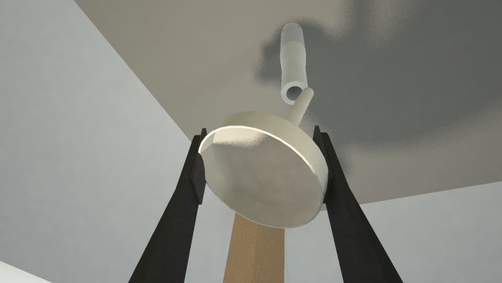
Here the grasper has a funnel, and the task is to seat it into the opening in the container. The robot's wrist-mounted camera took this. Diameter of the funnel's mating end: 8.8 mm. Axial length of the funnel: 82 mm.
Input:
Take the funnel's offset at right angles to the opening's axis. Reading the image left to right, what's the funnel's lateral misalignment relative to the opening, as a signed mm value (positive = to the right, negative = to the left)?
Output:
+8.3 mm

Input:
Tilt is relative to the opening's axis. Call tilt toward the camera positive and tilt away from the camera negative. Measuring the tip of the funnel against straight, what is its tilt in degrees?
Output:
-7°

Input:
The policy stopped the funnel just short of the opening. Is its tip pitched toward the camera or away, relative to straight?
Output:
Its tip is pitched away from the camera.

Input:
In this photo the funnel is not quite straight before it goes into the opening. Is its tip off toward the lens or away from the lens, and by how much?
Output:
Away from the lens, 7°

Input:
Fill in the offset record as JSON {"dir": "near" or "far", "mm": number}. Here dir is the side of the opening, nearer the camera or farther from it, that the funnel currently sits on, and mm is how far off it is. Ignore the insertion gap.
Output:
{"dir": "near", "mm": 1.1}

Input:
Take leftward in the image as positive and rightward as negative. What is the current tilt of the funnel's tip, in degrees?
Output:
-17°

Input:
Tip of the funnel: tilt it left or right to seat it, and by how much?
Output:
Left by 17°
